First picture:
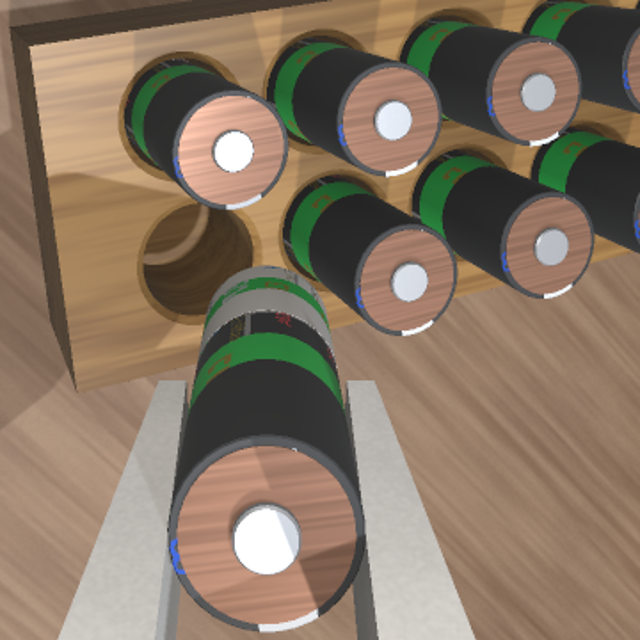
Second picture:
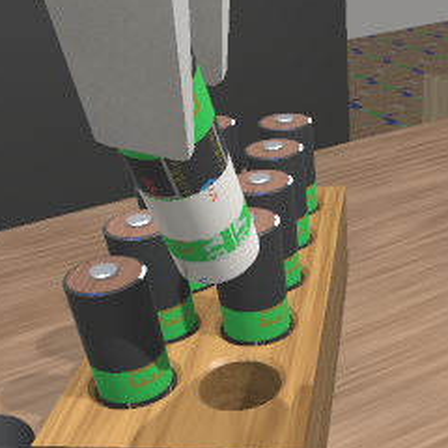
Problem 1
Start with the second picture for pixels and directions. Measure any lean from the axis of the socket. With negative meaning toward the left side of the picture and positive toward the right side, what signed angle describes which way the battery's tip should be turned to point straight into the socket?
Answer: -10°

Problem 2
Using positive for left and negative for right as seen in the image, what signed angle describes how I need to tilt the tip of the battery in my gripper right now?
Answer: 10°

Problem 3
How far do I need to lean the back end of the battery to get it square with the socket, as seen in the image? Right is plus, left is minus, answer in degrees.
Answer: 10°

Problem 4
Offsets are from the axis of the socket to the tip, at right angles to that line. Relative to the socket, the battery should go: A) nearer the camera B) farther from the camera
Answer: A

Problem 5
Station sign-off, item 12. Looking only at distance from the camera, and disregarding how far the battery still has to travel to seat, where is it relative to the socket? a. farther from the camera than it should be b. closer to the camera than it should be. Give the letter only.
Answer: a

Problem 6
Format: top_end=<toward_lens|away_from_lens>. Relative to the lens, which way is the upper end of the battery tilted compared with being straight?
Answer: top_end=toward_lens
